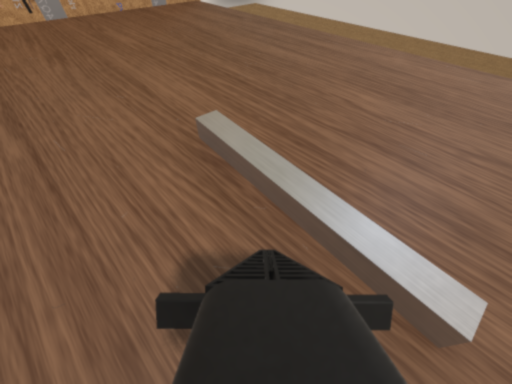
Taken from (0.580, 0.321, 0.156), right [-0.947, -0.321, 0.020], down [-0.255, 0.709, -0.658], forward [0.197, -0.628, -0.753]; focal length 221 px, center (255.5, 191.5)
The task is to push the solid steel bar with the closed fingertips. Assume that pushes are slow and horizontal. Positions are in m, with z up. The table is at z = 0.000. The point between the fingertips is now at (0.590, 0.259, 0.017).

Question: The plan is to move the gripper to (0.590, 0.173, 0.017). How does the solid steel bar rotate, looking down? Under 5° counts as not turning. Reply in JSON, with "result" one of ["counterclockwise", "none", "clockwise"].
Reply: {"result": "none"}
